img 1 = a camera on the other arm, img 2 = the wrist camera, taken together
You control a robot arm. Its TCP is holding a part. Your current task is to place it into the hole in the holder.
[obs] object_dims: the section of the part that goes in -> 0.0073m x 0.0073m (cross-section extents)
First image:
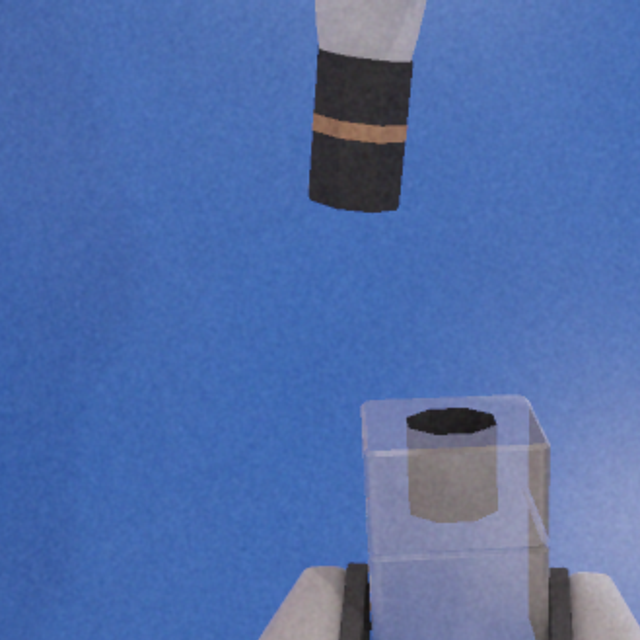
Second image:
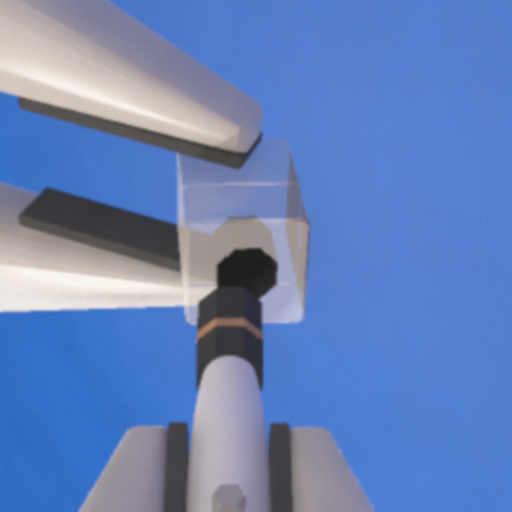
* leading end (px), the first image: [353, 201]
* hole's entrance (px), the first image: [451, 420]
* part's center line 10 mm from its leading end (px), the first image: [363, 72]
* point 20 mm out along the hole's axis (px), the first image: [446, 196]
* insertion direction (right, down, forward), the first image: [0.00, 0.92, 0.39]
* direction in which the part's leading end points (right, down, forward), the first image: [-0.14, 0.89, 0.44]
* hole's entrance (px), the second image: [247, 274]
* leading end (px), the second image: [230, 310]
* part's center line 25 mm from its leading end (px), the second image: [228, 474]
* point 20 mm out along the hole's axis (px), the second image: [262, 363]
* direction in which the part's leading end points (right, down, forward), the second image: [-0.01, -0.74, 0.67]
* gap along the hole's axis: 20 mm
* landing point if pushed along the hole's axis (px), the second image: [217, 222]
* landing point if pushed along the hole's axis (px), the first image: [364, 437]

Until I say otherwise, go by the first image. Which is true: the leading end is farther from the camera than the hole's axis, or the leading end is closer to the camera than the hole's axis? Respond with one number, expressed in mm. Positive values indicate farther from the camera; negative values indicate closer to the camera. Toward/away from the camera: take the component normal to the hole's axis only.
-4

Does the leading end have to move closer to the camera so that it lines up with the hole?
no

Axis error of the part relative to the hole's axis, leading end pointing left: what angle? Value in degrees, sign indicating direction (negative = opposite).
7.8

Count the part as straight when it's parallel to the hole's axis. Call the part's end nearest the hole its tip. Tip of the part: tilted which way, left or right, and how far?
7.8° to the left

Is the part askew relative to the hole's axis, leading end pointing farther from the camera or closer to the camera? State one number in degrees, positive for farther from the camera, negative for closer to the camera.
4.3

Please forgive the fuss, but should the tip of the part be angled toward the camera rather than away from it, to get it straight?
Yes

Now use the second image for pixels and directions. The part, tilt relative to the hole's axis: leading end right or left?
right

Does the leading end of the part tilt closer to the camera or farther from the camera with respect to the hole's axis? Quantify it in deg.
closer, 6.9 degrees

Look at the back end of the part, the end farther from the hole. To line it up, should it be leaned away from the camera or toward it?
Toward it
